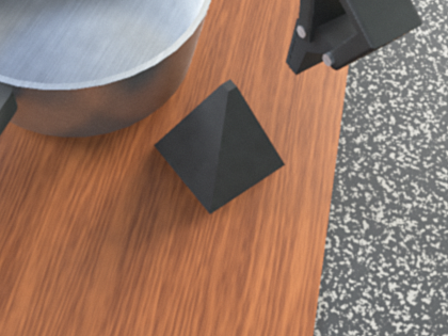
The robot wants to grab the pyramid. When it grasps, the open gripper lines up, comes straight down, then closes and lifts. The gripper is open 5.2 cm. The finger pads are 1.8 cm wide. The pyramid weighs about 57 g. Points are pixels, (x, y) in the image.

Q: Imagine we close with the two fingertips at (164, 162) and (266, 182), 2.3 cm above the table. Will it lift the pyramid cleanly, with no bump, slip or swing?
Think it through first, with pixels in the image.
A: Way in: clear.
The fingers overlap it by 1.6 cm from their tips.
They meet a corner or a slope.
That's too steep for friction to hold.
Answer: No.
